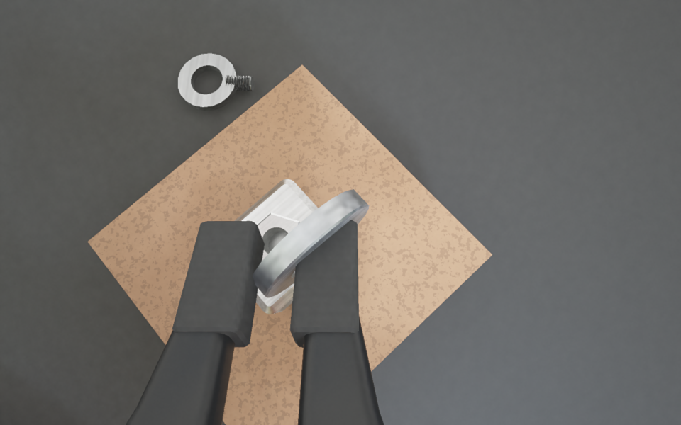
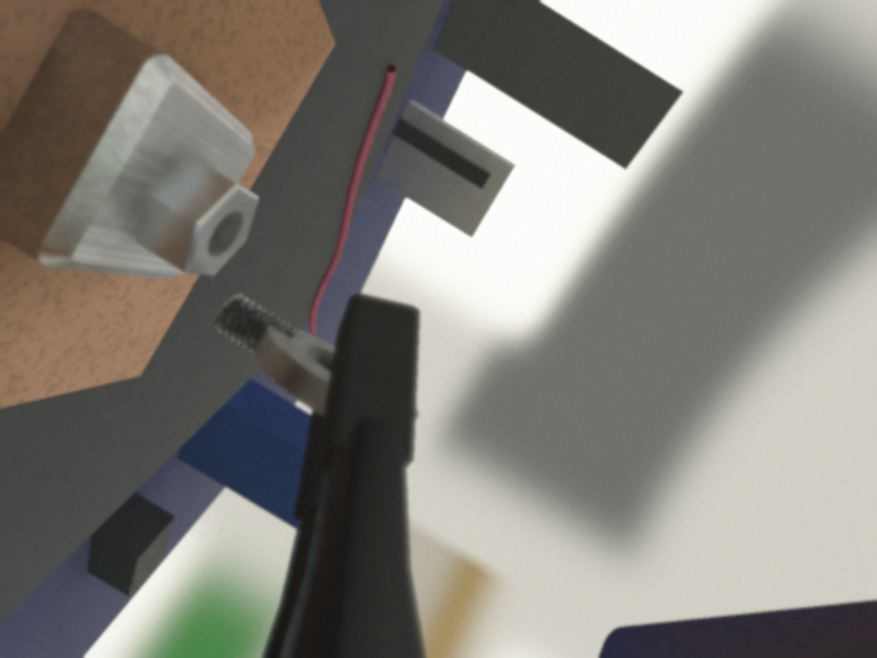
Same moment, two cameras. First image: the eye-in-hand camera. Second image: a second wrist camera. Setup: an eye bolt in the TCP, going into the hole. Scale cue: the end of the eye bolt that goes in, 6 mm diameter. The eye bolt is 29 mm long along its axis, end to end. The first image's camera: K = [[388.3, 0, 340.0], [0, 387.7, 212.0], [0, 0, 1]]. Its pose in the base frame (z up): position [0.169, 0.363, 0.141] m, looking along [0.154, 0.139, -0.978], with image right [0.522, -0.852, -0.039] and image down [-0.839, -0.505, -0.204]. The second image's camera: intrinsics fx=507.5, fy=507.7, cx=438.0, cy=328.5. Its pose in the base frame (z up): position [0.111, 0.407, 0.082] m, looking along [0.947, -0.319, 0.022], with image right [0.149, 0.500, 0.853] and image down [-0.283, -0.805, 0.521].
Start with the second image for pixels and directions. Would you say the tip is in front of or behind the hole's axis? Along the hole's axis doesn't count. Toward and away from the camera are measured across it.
behind
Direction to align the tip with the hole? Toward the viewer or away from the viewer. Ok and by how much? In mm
7.3 mm toward
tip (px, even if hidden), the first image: [322, 253]
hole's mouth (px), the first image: [276, 241]
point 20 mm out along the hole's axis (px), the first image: [252, 226]
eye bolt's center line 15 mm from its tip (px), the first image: [314, 246]
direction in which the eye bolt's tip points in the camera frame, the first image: [0.04, 0.19, 0.98]
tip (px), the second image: [227, 311]
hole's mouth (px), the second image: [225, 234]
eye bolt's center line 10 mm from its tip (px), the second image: [290, 350]
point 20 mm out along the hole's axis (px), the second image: [366, 319]
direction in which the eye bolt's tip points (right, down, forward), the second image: [-0.85, -0.53, -0.01]
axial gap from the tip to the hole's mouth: 2.8 mm
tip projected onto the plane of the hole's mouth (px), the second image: [209, 300]
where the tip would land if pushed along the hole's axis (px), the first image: [323, 254]
